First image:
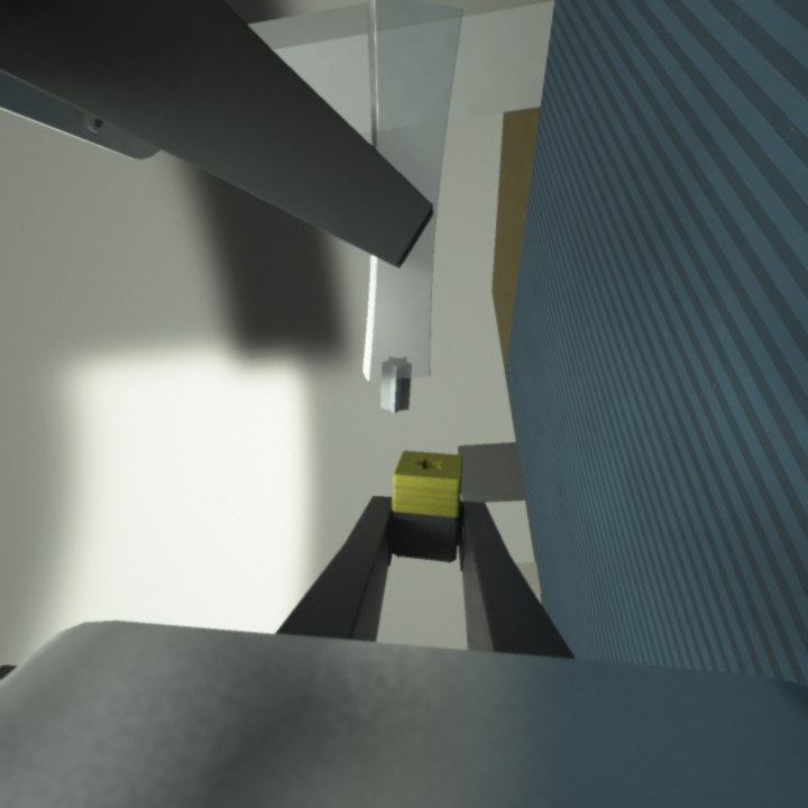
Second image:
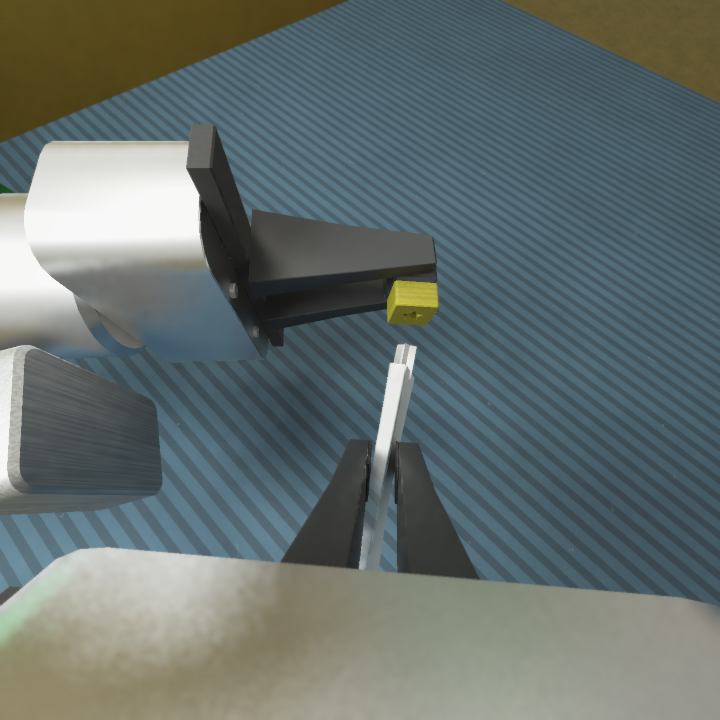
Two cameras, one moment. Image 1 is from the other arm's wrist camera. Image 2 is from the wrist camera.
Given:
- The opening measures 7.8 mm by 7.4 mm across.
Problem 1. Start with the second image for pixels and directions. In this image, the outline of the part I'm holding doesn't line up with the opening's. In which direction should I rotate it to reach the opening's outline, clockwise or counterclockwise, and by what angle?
Clockwise, 25.0°.

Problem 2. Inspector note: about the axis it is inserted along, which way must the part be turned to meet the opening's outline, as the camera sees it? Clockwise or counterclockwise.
clockwise

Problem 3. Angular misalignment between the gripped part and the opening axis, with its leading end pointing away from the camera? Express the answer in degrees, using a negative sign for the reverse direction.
-0.5

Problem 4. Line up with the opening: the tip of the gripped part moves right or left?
Right

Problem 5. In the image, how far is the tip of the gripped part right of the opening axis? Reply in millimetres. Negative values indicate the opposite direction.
-2

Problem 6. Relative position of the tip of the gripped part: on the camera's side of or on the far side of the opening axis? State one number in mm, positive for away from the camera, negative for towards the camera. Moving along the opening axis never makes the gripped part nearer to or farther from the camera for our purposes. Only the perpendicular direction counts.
-9

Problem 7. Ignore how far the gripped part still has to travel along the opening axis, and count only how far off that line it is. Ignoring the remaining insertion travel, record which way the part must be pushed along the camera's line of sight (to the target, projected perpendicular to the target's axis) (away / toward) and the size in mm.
Away, 9 mm

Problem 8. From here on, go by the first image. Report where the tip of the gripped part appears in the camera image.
[395, 407]

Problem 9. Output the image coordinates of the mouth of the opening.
[429, 464]

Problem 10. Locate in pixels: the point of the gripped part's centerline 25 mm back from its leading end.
[400, 303]

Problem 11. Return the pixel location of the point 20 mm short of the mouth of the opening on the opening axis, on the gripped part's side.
[432, 388]

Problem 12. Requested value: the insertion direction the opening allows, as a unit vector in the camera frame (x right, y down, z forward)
[-0.02, 0.96, 0.27]

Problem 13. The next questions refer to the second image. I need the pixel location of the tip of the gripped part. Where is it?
[407, 346]

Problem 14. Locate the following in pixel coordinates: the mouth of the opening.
[412, 316]

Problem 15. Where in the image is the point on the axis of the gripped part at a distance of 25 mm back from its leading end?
[393, 418]

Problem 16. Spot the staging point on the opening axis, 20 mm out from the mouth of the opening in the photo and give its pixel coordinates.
[414, 366]

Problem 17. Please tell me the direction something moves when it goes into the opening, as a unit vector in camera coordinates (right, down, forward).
[0.01, -0.95, 0.33]

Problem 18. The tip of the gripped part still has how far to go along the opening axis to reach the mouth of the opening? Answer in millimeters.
16 mm

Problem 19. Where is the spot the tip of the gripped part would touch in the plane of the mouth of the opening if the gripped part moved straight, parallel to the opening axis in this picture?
[406, 304]

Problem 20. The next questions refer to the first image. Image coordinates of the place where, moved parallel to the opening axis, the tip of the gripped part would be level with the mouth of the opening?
[394, 468]

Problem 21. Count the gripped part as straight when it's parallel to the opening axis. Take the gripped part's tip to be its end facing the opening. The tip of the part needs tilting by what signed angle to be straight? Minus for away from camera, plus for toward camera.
+12.3°

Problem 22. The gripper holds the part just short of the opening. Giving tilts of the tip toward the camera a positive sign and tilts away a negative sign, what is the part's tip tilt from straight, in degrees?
-12.3°
